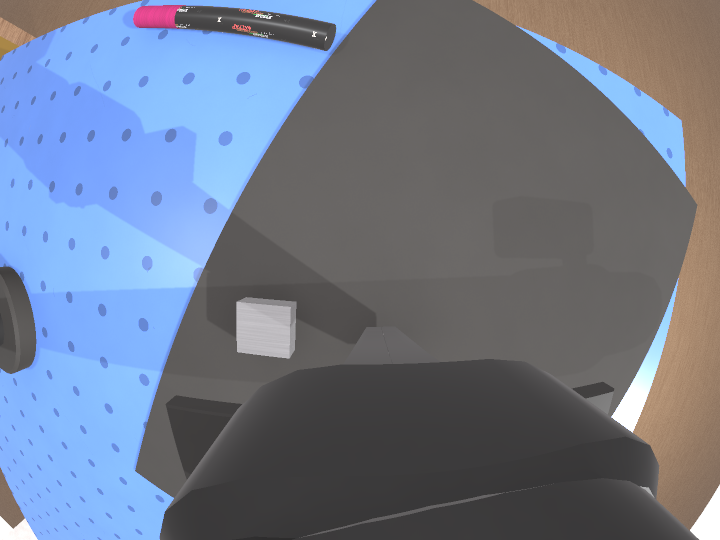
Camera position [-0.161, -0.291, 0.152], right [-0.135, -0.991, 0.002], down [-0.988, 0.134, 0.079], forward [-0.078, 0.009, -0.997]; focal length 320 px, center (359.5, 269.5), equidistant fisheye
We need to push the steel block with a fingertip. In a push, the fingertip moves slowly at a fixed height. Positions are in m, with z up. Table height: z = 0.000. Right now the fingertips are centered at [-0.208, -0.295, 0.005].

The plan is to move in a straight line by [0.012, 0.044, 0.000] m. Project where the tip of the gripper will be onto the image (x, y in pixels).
[286, 328]

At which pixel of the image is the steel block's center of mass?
[266, 326]

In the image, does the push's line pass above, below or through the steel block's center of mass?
Through it

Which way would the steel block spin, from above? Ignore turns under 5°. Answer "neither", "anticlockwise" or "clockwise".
neither
